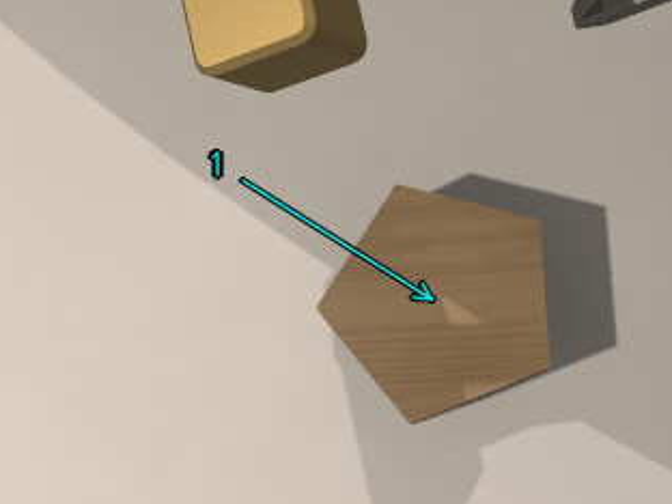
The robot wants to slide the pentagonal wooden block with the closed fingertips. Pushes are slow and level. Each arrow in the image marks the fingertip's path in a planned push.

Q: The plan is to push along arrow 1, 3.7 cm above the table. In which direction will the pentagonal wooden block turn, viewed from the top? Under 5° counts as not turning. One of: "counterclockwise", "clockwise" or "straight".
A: straight
